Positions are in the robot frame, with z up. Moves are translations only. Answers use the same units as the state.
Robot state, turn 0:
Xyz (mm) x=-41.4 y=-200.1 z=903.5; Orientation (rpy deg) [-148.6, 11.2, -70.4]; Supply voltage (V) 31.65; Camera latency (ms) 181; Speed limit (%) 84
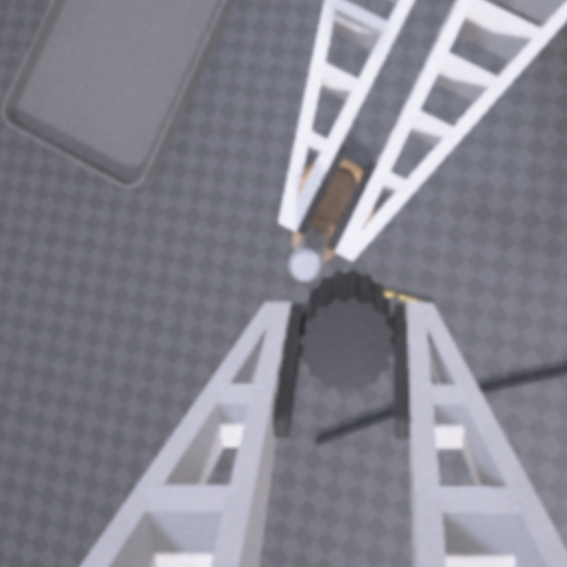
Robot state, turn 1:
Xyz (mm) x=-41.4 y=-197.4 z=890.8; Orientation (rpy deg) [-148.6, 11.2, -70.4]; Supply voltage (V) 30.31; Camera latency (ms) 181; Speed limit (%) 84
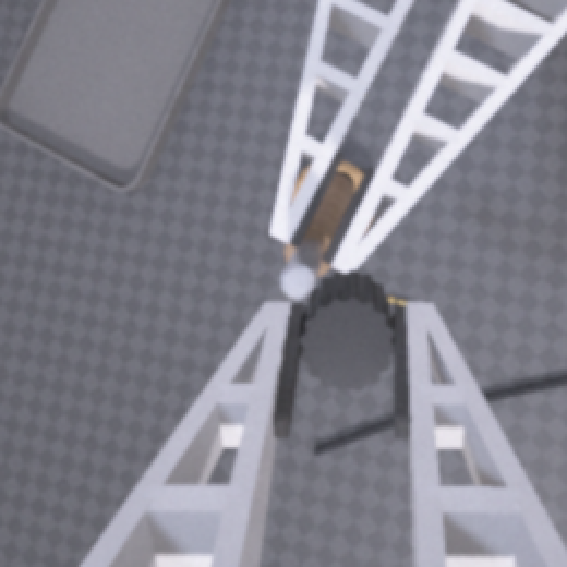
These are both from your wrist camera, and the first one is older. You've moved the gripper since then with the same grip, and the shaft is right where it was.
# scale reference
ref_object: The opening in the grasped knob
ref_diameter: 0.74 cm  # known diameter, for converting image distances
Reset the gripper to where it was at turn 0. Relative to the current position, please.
x=0.0 y=-2.7 z=12.7
